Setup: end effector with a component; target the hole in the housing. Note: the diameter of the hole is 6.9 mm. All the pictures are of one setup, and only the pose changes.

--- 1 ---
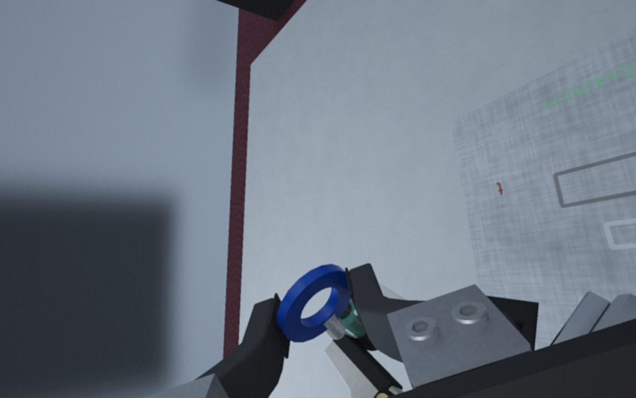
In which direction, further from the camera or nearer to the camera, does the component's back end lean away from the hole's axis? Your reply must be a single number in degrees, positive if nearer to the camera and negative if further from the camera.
15
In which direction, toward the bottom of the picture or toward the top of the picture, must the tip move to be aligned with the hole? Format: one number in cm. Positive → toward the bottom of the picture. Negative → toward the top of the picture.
-0.7
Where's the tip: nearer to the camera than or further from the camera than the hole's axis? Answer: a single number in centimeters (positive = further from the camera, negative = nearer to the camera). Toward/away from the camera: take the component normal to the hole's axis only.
-1.0
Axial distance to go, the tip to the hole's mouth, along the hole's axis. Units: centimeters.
0.8 cm

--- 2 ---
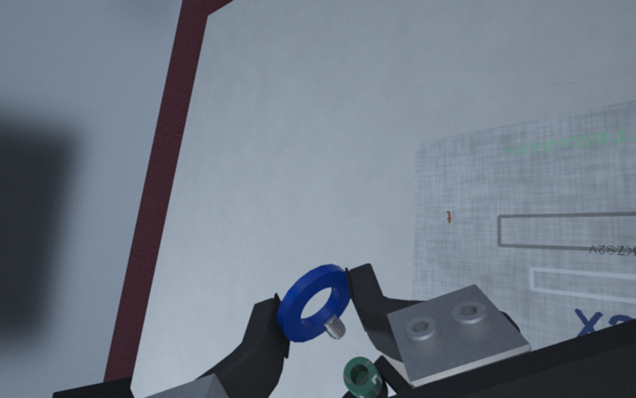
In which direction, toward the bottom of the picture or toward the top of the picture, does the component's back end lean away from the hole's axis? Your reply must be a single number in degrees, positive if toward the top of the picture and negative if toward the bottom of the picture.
0
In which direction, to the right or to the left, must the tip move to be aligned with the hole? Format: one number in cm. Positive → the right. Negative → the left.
0.1
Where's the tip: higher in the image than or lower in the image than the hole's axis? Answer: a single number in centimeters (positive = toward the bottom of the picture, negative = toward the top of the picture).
-0.7
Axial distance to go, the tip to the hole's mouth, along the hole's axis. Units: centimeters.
2.3 cm

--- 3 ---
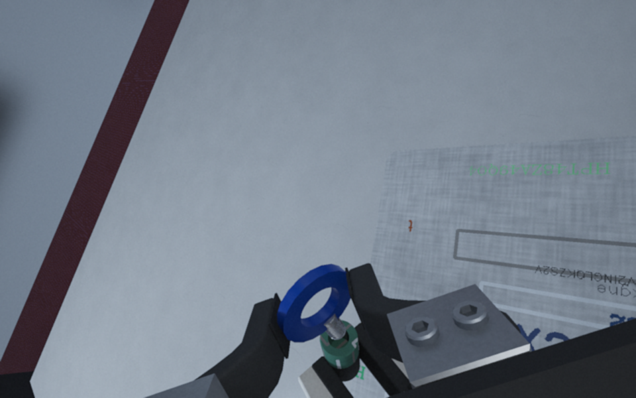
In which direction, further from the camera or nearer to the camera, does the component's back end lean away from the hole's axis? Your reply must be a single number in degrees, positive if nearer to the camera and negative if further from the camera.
0
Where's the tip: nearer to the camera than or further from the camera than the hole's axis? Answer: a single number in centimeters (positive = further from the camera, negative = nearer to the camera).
0.1
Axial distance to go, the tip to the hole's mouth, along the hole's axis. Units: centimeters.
0.3 cm

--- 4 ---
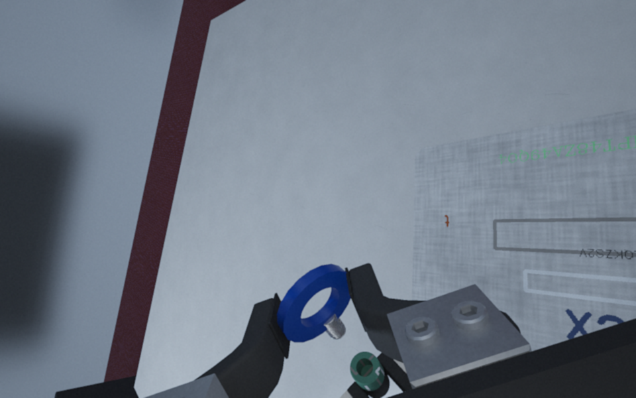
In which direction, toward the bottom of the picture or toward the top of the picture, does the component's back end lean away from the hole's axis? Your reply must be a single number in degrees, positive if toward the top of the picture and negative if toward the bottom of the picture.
0
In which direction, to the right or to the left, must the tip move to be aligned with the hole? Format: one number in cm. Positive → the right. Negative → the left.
0.0
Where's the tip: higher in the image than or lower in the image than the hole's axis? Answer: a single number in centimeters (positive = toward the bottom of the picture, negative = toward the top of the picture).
0.0
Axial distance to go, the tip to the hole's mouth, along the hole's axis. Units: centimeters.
3.9 cm

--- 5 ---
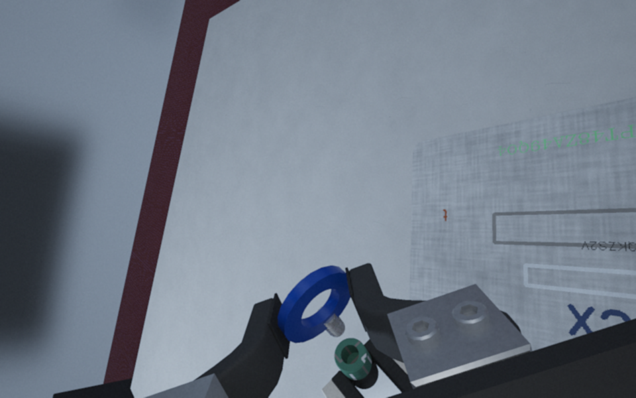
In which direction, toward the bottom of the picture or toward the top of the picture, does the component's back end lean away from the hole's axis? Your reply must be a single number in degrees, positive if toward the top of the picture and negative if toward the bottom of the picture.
-3
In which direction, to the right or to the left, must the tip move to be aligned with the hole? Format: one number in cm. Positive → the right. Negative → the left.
-0.2
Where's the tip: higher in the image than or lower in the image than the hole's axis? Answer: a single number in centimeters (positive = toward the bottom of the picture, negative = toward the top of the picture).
0.0
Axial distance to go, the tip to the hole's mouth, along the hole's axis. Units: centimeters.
2.4 cm

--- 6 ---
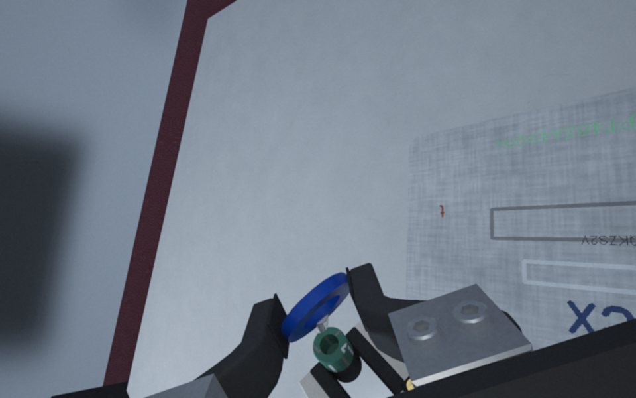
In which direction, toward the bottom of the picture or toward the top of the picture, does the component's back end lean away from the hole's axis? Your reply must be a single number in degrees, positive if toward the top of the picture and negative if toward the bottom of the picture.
-11
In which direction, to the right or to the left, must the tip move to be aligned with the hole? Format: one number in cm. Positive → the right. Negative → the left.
0.0
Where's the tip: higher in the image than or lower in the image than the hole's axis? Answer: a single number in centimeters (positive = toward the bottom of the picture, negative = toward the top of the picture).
-0.3
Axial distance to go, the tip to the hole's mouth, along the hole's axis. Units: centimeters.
1.1 cm

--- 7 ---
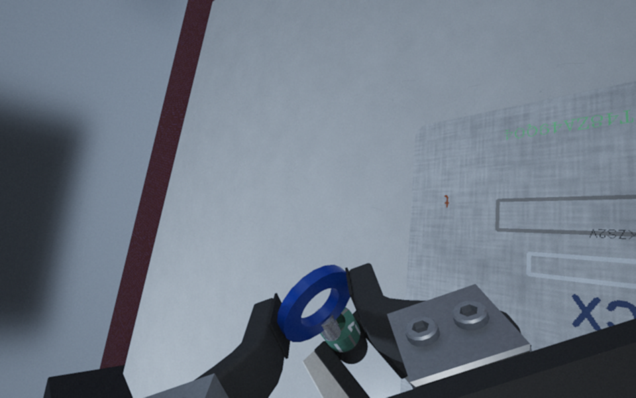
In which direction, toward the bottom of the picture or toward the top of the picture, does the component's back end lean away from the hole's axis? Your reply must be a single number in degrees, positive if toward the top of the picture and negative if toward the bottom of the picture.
1
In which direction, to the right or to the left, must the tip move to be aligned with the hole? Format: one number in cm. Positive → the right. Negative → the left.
0.1
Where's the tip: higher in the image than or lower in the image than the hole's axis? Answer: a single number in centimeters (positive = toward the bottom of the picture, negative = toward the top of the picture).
0.4
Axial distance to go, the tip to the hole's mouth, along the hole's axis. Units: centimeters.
0.1 cm

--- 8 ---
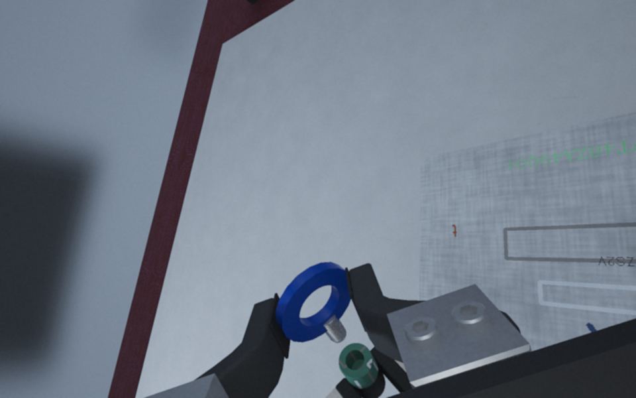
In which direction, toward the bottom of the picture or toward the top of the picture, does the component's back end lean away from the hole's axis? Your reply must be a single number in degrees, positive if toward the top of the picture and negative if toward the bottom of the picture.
0
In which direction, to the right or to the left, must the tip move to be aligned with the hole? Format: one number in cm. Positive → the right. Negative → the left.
0.0
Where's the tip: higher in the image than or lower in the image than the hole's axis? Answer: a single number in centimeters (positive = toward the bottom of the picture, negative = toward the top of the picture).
0.0
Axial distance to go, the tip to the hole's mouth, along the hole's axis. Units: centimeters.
2.0 cm
